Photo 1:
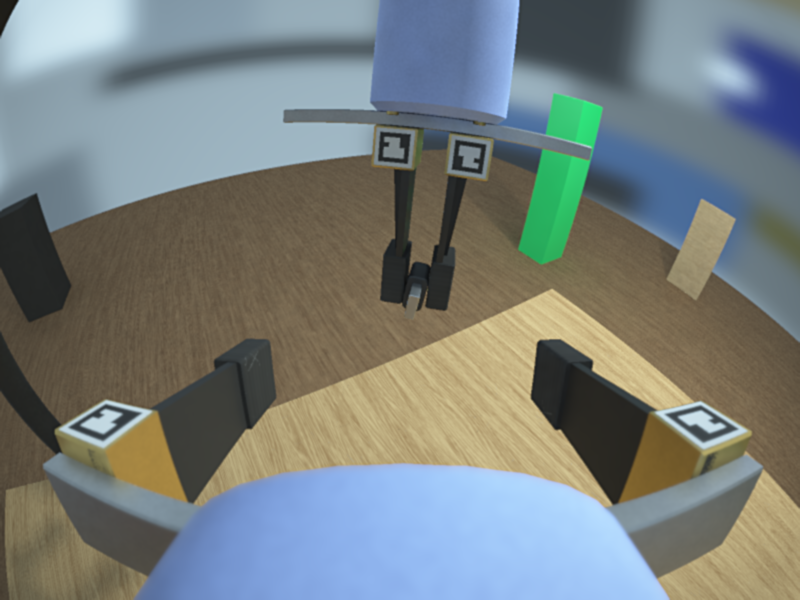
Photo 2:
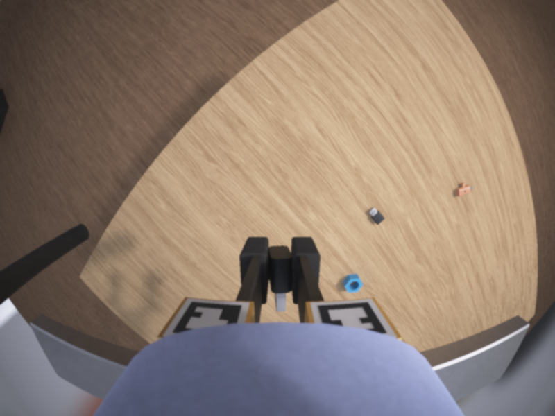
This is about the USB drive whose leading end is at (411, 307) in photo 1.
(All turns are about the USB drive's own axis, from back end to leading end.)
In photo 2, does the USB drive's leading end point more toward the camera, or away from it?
away

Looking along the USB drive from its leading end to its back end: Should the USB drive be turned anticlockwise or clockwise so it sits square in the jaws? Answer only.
anticlockwise

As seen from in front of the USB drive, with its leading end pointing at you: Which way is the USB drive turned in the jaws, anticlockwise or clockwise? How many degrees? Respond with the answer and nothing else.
6 degrees clockwise

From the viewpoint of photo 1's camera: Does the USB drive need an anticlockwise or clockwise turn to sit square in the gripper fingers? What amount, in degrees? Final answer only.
6 degrees anticlockwise
